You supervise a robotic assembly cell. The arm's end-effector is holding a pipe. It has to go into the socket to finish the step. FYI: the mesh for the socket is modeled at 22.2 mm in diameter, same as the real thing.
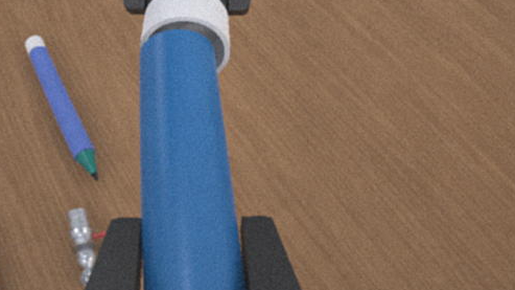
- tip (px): [176, 55]
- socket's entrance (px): [184, 52]
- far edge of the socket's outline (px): [182, 80]
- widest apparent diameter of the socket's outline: 80 px
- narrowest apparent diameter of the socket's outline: 59 px
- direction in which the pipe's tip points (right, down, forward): [-0.07, -0.74, 0.67]
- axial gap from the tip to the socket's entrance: 1.6 mm
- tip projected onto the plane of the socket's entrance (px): [177, 52]
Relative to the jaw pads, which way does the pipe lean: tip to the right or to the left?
left
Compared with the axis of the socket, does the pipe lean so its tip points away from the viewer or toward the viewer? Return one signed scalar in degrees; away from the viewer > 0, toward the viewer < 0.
-5
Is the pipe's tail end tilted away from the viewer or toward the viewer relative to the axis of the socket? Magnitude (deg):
5° away
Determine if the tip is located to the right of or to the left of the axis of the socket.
left
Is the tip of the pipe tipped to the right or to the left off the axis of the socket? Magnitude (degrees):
6° left
